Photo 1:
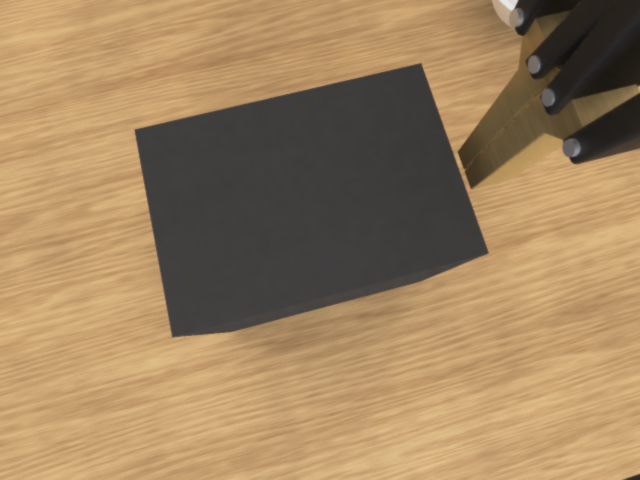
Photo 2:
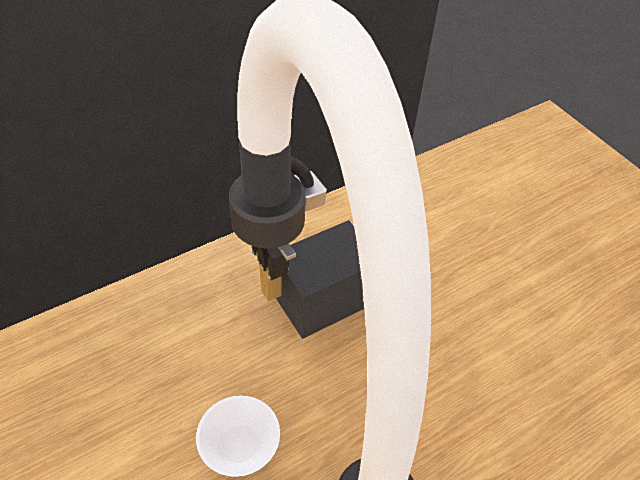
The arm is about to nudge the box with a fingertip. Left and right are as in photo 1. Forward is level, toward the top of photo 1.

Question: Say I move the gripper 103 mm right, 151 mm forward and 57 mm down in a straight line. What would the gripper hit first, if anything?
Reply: The bowl
